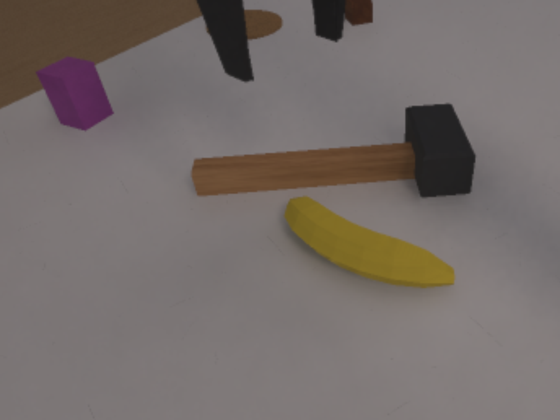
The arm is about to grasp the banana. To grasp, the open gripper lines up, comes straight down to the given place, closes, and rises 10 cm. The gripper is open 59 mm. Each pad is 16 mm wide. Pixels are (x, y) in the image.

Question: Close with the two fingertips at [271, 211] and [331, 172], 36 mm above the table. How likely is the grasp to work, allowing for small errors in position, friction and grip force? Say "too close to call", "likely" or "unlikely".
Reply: unlikely
